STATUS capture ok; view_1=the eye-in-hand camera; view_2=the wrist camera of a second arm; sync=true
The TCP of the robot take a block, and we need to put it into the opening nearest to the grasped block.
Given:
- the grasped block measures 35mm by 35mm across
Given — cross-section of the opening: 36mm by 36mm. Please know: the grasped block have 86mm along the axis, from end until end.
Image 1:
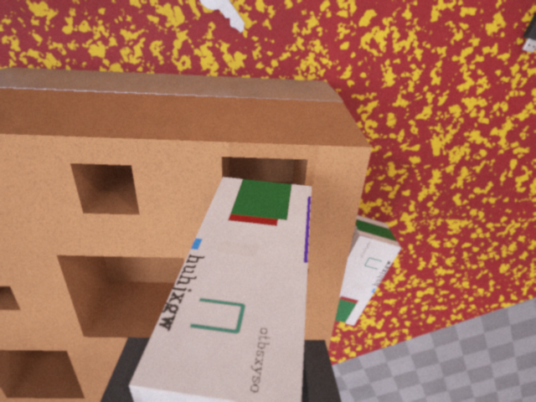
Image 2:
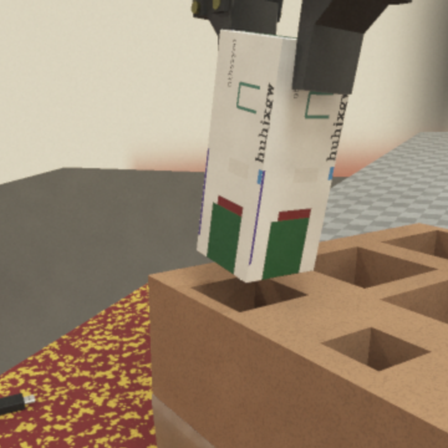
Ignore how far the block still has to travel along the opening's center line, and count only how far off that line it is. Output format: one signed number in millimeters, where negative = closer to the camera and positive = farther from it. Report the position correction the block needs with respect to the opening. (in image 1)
-3
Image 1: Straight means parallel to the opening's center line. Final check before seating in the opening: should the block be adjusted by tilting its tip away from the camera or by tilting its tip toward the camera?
It should be adjusted by tilting its tip 2° away from the camera.
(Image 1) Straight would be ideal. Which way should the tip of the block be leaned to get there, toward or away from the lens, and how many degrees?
Away from the lens, 2°
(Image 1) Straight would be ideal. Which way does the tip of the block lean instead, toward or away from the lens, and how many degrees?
Toward the lens, 2°
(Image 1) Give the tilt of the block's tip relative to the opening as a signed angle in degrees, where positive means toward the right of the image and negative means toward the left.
+8°
